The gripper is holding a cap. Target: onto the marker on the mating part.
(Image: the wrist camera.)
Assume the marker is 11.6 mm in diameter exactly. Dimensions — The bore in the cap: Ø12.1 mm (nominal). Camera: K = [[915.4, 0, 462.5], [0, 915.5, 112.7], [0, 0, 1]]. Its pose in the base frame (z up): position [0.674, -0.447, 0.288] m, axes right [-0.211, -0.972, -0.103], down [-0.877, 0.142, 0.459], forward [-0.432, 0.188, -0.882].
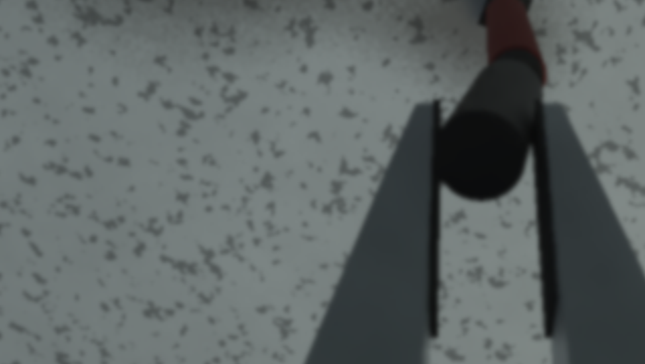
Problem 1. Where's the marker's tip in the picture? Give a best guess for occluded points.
[519, 88]
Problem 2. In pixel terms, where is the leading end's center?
[507, 94]
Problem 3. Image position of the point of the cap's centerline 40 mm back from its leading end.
[484, 145]
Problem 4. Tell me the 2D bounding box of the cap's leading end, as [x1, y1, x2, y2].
[472, 59, 543, 129]
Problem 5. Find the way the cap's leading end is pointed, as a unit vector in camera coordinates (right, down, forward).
[0.14, -0.22, 0.97]
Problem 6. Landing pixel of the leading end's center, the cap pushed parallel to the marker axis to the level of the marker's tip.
[506, 87]
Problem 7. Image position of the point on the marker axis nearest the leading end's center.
[521, 95]
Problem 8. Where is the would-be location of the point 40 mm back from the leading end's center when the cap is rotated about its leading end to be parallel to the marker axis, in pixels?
[514, 150]
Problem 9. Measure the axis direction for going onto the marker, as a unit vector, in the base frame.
[-0.22, 0.13, -0.97]
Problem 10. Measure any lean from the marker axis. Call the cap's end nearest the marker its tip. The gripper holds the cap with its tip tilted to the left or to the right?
The tip is tilted to the right.
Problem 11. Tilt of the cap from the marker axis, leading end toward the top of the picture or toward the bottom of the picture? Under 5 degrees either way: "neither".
neither
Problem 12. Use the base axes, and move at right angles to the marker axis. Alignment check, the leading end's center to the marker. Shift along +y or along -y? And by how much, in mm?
-y, 2.5 mm
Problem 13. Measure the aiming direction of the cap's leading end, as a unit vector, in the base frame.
[-0.26, 0.02, -0.97]
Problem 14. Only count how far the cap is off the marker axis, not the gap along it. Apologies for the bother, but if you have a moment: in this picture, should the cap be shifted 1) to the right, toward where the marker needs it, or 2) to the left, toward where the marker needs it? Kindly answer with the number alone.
1
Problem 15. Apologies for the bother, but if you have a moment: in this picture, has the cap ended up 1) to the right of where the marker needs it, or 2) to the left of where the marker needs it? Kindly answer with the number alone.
2
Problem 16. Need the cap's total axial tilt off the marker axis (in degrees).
6.8 degrees
